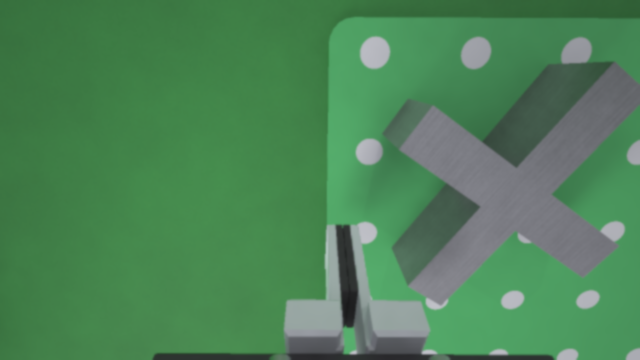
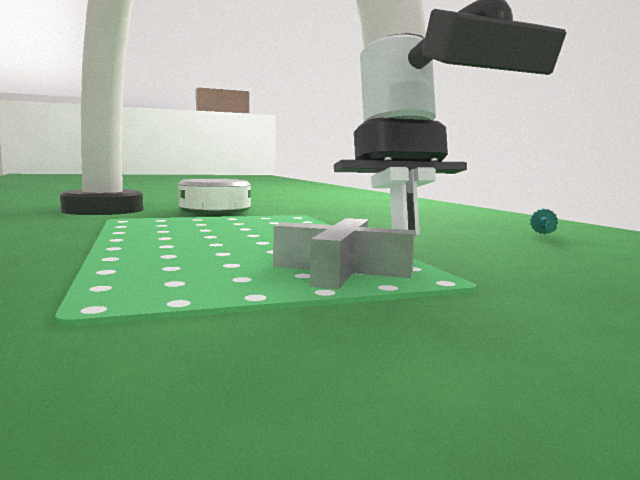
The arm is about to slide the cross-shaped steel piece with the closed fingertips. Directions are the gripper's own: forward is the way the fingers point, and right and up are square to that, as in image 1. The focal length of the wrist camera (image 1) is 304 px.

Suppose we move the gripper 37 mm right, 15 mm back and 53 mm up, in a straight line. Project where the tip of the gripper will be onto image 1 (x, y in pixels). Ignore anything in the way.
(508, 128)

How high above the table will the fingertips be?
41 mm

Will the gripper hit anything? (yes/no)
no

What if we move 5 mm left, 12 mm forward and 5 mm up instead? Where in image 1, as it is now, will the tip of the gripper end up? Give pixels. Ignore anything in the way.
(328, 211)
